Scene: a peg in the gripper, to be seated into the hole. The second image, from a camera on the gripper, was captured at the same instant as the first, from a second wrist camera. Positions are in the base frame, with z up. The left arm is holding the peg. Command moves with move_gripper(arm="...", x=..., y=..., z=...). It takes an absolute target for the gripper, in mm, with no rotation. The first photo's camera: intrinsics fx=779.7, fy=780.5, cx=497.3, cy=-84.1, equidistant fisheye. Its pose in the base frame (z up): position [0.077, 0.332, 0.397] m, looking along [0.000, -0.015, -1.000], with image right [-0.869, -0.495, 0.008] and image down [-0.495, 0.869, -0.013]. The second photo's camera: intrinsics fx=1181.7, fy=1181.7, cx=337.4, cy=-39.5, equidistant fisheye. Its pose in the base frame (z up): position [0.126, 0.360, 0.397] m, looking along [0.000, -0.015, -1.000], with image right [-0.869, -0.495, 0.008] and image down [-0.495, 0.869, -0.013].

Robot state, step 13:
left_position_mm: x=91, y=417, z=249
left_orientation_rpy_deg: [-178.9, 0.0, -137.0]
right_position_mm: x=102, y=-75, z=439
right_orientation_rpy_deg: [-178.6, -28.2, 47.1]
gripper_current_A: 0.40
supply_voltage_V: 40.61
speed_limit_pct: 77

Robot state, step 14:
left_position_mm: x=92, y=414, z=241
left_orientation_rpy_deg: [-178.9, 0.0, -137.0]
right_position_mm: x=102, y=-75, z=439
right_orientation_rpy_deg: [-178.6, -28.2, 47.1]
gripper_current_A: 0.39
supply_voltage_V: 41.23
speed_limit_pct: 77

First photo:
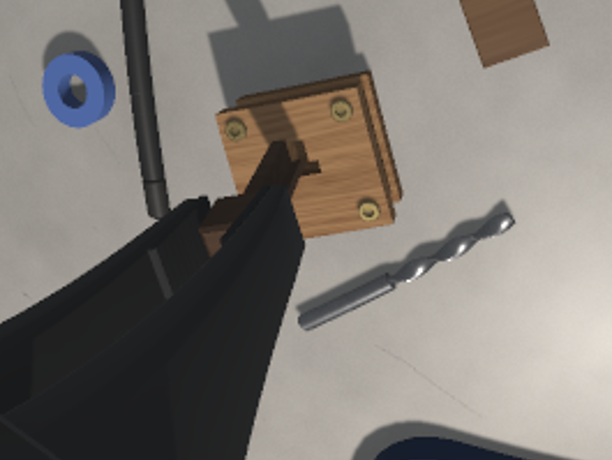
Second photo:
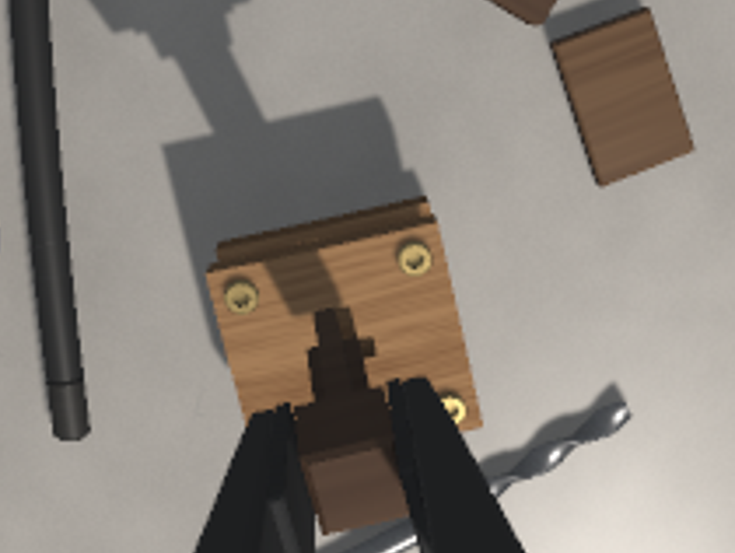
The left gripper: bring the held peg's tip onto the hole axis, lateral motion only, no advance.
move_gripper(arm="left", x=88, y=416, z=241)

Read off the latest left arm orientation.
[-178.9, 0.0, -137.0]
